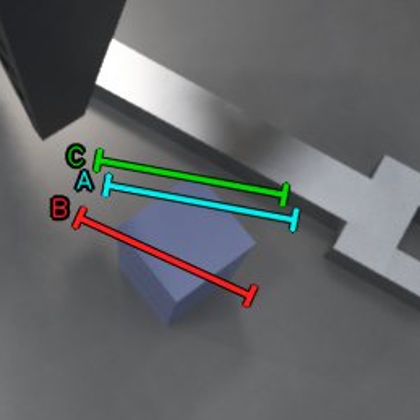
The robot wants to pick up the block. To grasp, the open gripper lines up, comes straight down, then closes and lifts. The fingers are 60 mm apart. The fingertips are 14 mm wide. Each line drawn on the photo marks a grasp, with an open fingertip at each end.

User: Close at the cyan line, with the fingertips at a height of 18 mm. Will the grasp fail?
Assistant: Yes.
